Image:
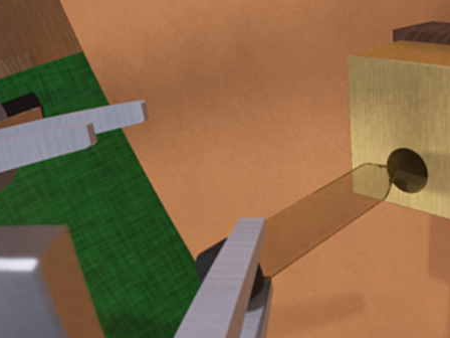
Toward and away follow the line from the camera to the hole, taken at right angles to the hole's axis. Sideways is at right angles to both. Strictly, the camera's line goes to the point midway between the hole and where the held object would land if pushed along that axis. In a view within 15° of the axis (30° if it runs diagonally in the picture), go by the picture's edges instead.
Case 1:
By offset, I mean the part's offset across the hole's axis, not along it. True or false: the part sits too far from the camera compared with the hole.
True

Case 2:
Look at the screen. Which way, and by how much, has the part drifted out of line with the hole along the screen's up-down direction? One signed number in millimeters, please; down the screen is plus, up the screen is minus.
-3 mm

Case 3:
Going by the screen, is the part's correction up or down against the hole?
The correction is down on the screen.

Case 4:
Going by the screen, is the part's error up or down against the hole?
The error is up on the screen.
